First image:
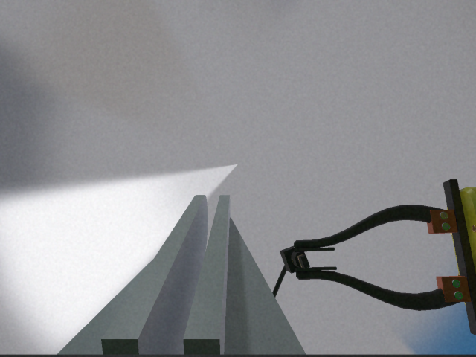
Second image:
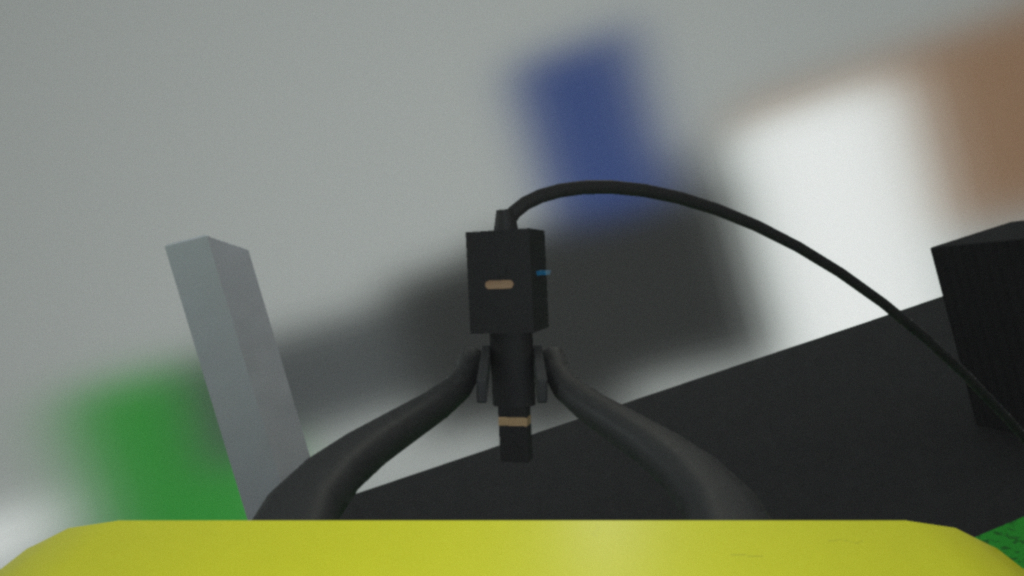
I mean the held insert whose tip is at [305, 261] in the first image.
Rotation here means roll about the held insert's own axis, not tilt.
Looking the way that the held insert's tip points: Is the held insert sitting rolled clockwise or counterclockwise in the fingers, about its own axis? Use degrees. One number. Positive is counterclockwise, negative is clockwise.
-18
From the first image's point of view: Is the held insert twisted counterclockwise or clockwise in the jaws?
counterclockwise
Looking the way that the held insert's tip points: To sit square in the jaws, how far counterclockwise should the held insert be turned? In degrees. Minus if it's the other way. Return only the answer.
+18
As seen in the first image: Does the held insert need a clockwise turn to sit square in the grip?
yes
